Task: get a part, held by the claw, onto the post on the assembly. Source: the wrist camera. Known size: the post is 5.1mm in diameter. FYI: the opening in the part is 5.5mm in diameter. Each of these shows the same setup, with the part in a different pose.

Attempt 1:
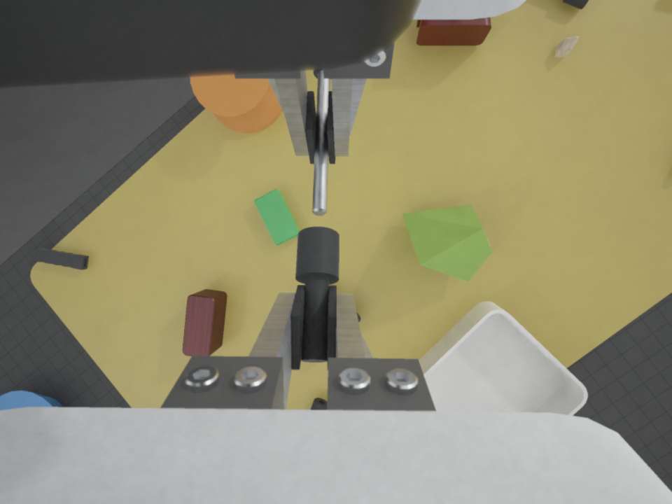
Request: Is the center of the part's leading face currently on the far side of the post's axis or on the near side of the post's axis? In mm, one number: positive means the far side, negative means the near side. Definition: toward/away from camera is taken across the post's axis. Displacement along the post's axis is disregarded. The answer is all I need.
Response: 0.0
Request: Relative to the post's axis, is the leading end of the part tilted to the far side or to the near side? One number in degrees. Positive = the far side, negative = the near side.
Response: 0
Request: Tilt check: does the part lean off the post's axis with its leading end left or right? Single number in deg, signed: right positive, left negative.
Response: 0
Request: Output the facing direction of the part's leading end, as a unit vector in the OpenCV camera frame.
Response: [0.01, -0.92, 0.39]

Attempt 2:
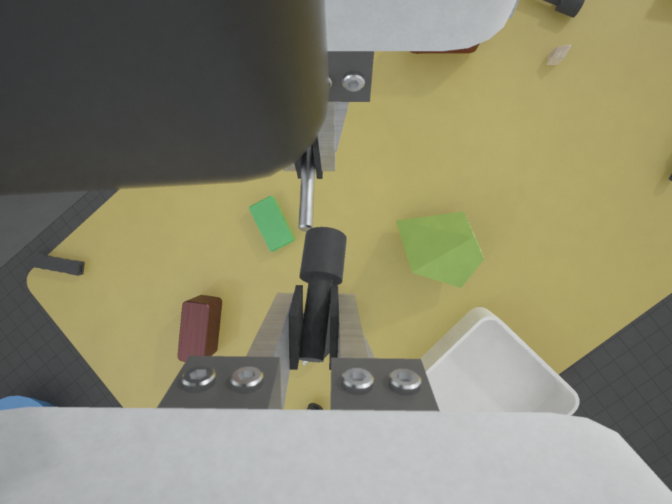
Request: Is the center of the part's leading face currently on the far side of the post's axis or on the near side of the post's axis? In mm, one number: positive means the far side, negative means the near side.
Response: -3.7
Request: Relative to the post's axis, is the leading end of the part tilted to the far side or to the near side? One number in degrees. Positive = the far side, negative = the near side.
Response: 1
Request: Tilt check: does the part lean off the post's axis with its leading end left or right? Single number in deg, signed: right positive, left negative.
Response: 5
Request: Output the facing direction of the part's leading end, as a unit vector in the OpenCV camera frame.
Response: [0.10, -0.90, 0.42]

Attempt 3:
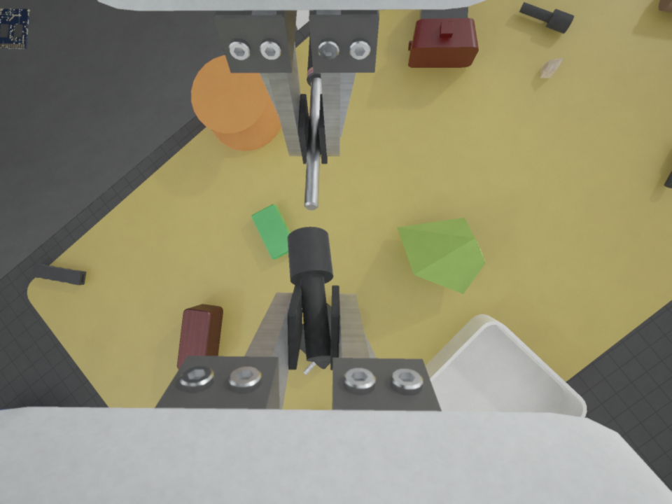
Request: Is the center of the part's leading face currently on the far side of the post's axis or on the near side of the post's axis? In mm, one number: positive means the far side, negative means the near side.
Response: -1.0
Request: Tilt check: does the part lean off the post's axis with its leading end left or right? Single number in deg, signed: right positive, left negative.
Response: -7
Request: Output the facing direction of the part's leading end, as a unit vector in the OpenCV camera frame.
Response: [-0.12, -0.89, 0.44]

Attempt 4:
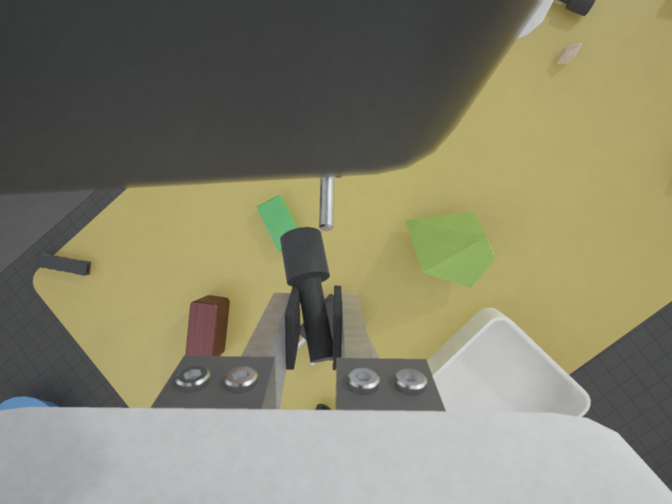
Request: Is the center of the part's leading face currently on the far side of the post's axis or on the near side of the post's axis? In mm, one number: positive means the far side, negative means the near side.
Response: -1.8
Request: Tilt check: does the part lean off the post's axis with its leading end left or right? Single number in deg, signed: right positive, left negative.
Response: -12
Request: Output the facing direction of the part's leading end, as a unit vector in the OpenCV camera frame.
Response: [-0.20, -0.91, 0.37]

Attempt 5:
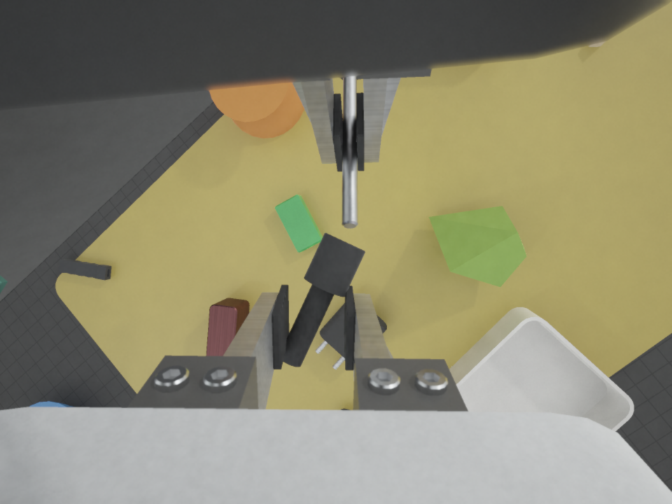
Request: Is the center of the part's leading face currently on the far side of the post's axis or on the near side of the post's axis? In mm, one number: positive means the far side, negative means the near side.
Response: -0.1
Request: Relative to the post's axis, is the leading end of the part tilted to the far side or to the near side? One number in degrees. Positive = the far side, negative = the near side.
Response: -23
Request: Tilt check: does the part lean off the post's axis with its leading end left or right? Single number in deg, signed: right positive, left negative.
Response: 25
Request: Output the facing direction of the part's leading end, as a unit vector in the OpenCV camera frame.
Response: [0.42, -0.91, -0.01]

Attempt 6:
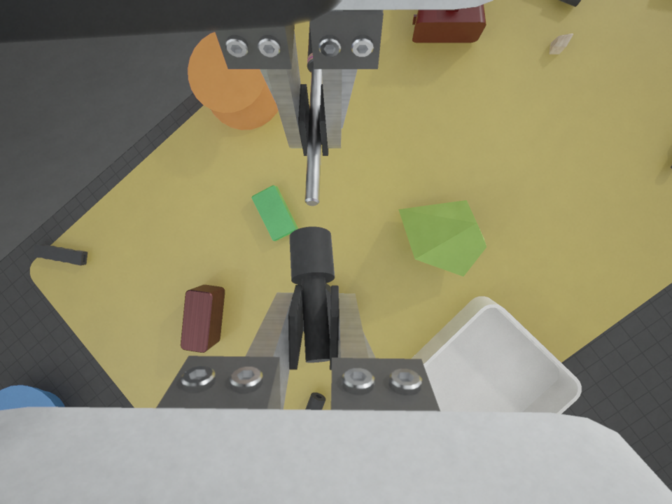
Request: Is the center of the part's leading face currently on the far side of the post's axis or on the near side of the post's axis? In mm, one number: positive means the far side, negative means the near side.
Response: -1.4
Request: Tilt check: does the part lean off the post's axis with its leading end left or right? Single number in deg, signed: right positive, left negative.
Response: -6
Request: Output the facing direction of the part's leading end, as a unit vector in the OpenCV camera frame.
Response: [-0.09, -0.92, 0.38]

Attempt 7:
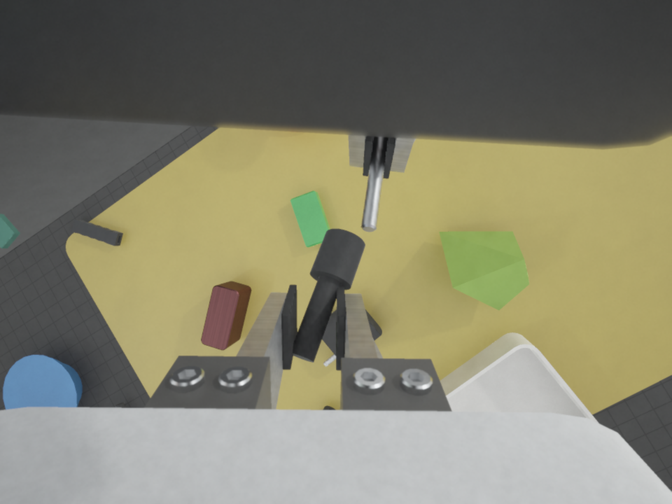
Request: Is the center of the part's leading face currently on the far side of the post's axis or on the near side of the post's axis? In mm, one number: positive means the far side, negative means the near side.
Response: 3.4
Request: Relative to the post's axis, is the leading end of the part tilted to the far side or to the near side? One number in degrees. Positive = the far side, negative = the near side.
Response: 0
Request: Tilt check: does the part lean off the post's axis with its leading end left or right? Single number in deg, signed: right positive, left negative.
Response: 10
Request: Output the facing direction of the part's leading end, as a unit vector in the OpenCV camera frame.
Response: [0.32, -0.87, 0.38]

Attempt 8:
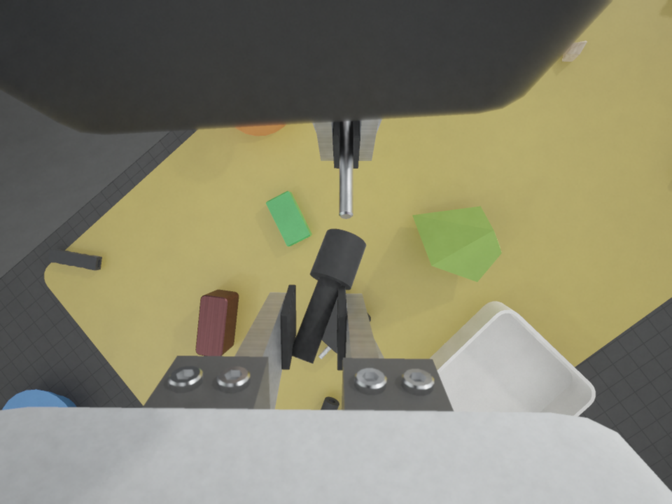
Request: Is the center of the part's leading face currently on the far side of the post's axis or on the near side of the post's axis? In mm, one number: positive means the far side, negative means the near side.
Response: -6.3
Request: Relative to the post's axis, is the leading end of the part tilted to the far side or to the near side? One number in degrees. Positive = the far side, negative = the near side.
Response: -4
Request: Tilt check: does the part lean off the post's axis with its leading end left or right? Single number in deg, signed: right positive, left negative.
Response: 19
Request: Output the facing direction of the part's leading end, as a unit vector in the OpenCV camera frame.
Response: [0.34, -0.89, 0.31]
